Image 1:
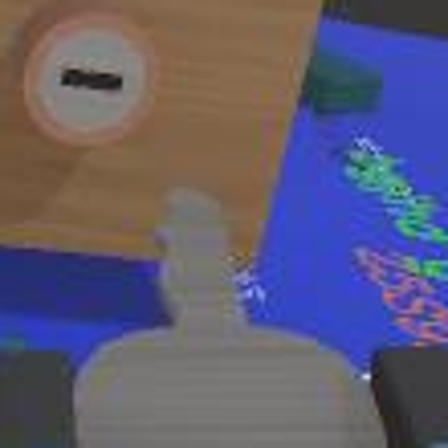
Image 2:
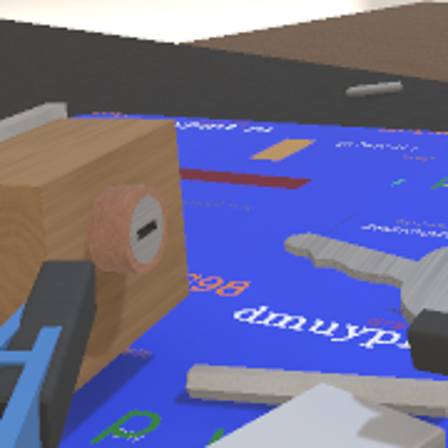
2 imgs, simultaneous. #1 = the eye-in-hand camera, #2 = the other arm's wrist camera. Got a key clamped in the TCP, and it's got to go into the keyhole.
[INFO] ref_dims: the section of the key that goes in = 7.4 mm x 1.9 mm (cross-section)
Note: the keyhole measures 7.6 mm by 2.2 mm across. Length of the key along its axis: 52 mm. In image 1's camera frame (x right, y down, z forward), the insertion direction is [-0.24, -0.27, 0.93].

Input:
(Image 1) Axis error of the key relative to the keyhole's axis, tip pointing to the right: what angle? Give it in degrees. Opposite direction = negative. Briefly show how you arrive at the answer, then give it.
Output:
Tip at [179, 195]
30 mm back along its center line: [213, 364]
If it were straight, that would be at [273, 330]
The difference has a component of 57.5 px to the left
At about 10.79 px/mm, that's 57.5 / 10.79 = 5.3 mm
Its rear end leans asin(5.3 / 30) = 10° that way, so its tip points to the right
Final answer: 10

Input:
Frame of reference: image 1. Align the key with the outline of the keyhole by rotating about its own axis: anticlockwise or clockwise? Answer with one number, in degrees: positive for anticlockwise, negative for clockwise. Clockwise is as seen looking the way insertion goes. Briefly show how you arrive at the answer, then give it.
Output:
Across its tip, its midline runs from [169, 195] to [190, 195]
Matched to the keyhole, that would run from [169, 193] to [189, 197]
So it's rolled about 12° anticlockwise
Final answer: -12

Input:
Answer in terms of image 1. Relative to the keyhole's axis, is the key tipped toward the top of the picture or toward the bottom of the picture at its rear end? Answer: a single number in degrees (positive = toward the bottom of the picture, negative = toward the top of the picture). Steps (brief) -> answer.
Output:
Tip at [179, 195]
30 mm back along its center line: [213, 364]
If it were straight, that would be at [273, 330]
The difference has a component of 29.9 px toward the bottom of the picture
At about 10.08 px/mm, that's 29.9 / 10.08 = 3.0 mm
Its rear end leans asin(3.0 / 30) = 6° that way, so its tip points toward the top of the picture
Final answer: 6

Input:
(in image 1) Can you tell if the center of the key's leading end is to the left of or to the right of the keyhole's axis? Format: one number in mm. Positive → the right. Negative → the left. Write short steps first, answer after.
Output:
Tip at [179, 195], keyhole at [92, 80]
Gap along the axis ≈ 28.7 mm
Pushed straight in, it lands at [115, 101]
Its miss has a component of 22.9 px to the right
Scale that way ≈ 7.98 px/mm
Offset = 22.9 / 7.98 = 2.9 mm
Final answer: 2.9

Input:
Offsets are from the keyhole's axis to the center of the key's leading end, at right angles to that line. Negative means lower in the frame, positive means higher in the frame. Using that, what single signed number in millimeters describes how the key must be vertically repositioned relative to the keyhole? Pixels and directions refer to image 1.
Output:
+3.0 mm

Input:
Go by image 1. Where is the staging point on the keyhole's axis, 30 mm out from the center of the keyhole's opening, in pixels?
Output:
[157, 176]

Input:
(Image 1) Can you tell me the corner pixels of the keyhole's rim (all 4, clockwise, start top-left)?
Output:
[64, 67], [123, 75], [119, 92], [60, 84]

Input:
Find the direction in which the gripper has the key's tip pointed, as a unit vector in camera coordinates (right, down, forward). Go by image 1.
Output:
[-0.07, -0.37, 0.93]

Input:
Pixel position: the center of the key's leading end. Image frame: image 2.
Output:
[287, 243]

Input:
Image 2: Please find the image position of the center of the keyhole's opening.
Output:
[146, 229]

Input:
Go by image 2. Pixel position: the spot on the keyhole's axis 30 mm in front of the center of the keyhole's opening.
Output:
[286, 237]

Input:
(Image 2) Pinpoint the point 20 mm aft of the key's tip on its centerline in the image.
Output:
[380, 268]

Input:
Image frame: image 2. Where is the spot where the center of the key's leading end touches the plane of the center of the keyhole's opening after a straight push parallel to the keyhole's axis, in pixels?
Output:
[156, 235]
